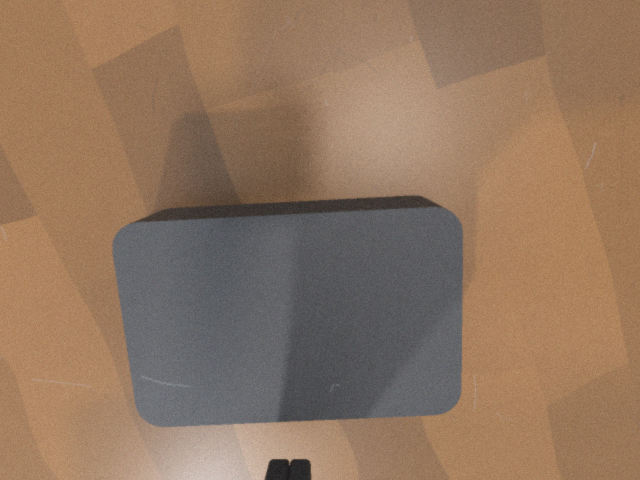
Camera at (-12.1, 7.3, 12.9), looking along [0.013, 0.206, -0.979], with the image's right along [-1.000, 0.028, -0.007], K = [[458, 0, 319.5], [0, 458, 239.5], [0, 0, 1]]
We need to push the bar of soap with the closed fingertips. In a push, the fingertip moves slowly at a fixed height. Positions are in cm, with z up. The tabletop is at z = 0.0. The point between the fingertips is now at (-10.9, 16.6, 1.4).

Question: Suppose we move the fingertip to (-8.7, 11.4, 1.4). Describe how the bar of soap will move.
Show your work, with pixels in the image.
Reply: The push goes from (290, 471) to (199, 304).
In the image, it goes mostly up.
The center of mass is at (295, 305).
The push's line passes left of the center of mass.
Pushing up, left of the center of mass, turns it clockwise.
Answer: It slides, and turns clockwise by about 35° (seen from above).
